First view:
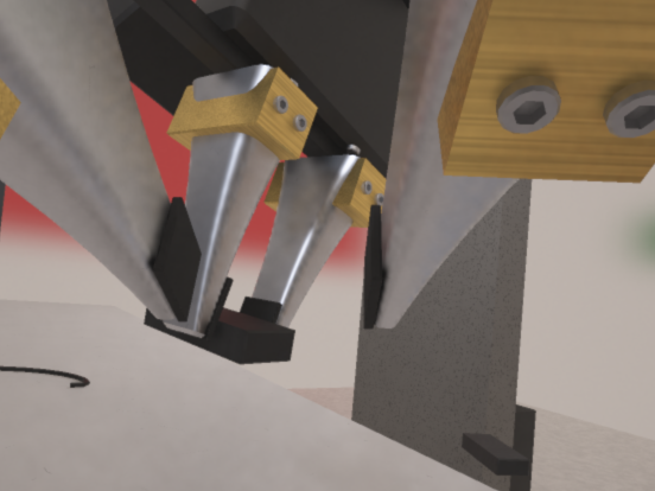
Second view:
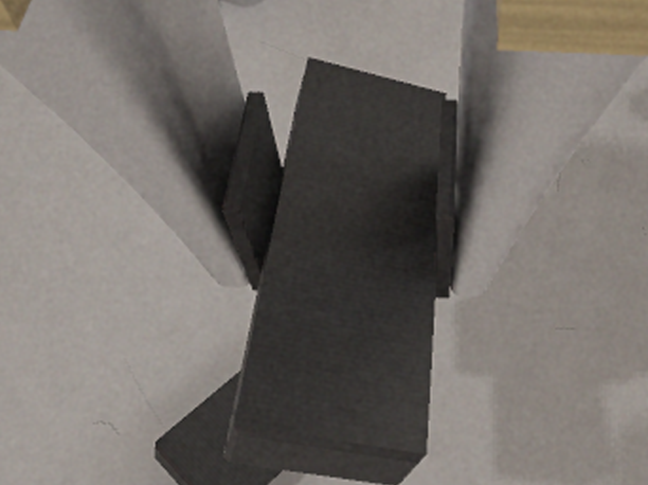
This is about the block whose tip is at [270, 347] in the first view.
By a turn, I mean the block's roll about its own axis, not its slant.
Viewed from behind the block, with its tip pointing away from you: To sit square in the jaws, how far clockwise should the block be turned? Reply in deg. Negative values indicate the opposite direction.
-17
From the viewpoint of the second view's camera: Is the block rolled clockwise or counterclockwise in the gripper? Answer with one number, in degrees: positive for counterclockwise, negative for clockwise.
-17
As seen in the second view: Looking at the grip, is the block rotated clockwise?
yes
